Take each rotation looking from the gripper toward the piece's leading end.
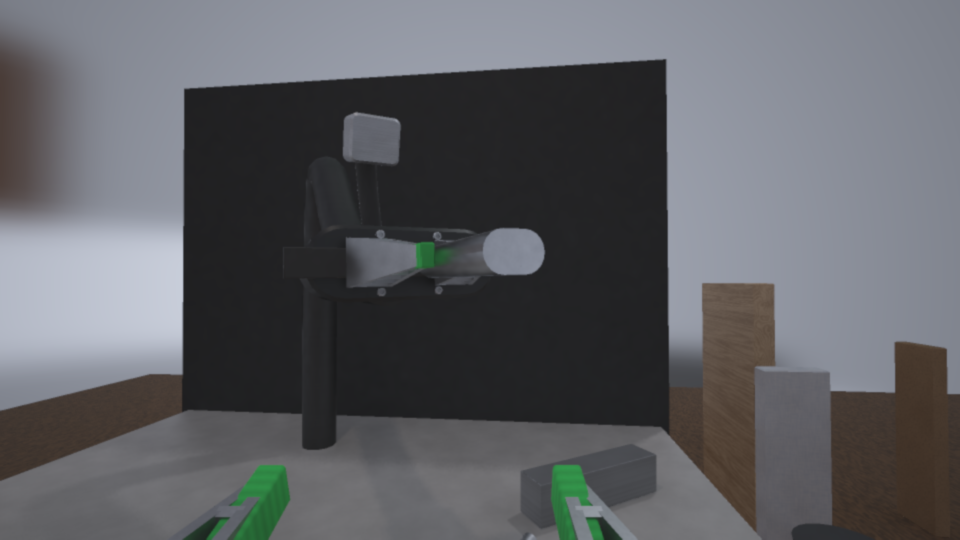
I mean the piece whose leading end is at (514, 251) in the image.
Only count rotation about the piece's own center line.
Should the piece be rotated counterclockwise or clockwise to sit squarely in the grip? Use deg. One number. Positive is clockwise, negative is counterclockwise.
0.0
